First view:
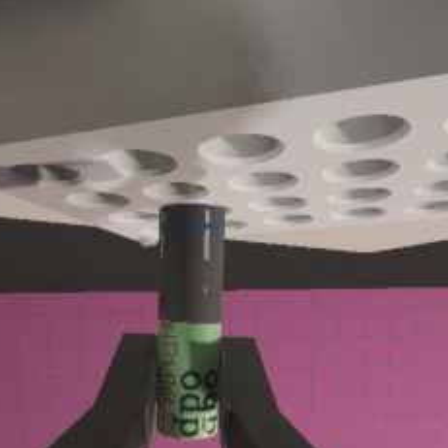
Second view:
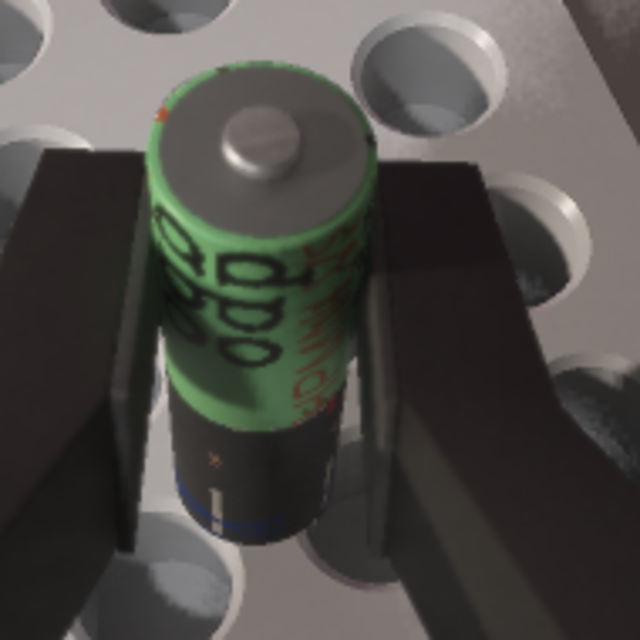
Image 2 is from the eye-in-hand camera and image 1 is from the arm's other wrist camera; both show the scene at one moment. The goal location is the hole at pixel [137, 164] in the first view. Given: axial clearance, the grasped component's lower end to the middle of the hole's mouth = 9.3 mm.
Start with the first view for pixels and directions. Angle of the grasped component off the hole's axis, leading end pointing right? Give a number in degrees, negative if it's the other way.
3
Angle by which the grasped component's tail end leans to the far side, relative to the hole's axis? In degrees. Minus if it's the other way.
2
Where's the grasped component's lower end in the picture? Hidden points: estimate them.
[192, 209]
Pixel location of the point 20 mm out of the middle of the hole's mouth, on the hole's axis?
[141, 261]
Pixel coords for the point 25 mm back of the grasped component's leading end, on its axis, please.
[189, 325]
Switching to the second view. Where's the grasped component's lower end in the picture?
[254, 473]
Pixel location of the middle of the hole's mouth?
[379, 504]
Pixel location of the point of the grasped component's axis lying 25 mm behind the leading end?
[258, 341]
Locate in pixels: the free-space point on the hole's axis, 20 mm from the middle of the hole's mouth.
[385, 421]
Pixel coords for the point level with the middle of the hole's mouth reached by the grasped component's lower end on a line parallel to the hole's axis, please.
[259, 508]
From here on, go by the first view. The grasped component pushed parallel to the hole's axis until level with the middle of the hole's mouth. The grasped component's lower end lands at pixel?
[191, 163]
